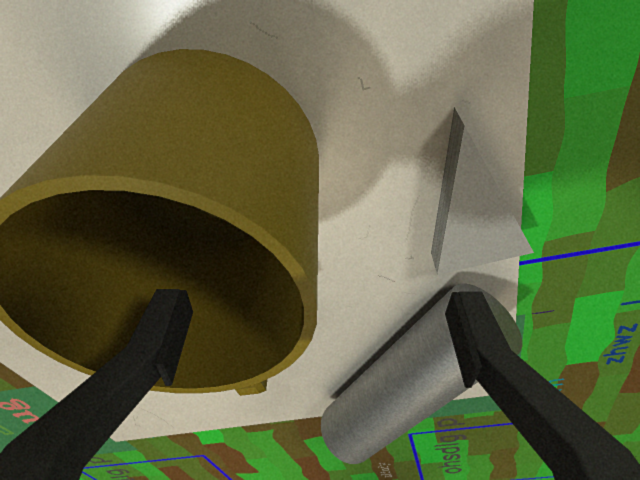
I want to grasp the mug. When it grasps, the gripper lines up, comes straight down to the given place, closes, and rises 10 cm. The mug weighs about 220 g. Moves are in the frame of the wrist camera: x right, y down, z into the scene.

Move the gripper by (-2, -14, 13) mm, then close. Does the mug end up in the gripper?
Yes.
